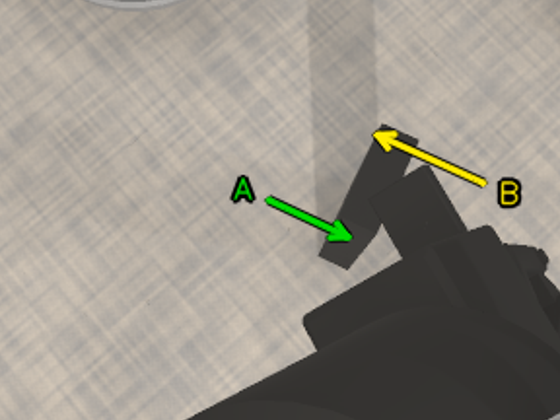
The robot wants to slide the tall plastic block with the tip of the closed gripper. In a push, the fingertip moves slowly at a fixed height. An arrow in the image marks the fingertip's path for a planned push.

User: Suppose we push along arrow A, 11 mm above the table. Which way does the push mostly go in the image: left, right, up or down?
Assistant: right

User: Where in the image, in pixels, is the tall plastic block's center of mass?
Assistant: [362, 204]

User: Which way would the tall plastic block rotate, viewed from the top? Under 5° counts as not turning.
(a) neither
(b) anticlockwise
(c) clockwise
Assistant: b
